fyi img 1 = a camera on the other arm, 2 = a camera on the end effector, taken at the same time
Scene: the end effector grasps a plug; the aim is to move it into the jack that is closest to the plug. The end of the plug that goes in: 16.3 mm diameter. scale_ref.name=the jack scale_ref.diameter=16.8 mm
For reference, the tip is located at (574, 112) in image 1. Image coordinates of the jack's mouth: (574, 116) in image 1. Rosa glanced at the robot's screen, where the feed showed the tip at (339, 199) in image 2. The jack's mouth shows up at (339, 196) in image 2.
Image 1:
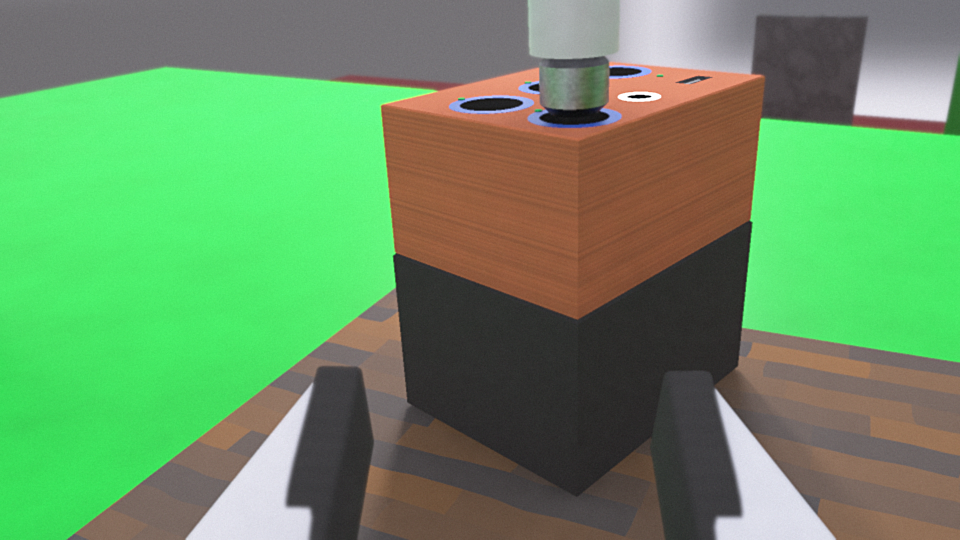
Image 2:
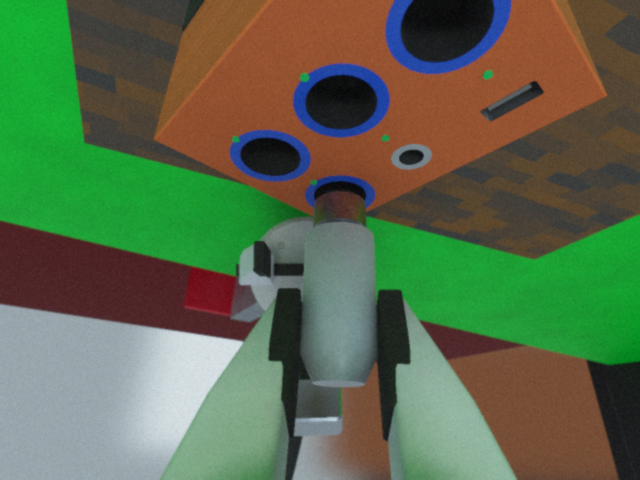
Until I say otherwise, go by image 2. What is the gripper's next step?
It's lined up and straight, so guide it straight in.
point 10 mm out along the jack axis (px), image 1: (574, 74)
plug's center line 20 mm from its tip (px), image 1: (574, 24)
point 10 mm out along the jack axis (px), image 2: (339, 223)
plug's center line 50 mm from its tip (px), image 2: (338, 361)
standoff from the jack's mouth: 1.2 mm
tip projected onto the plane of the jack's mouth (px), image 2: (339, 196)
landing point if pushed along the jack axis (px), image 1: (574, 116)
